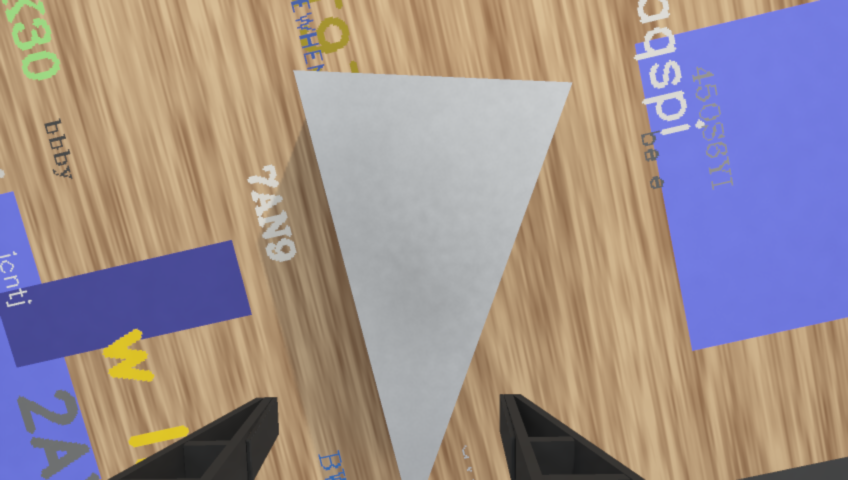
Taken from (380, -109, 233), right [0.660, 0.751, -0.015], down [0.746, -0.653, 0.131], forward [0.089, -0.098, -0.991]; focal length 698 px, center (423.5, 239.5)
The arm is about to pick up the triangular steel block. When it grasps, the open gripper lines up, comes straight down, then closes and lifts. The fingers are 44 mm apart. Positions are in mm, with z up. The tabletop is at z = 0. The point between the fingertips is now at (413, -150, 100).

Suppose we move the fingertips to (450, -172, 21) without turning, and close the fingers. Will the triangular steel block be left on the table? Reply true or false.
true

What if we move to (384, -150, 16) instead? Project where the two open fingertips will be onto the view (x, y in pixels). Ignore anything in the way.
(274, 246) and (413, 244)

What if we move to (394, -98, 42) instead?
(416, 161) and (579, 158)

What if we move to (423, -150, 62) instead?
(336, 385) and (509, 383)
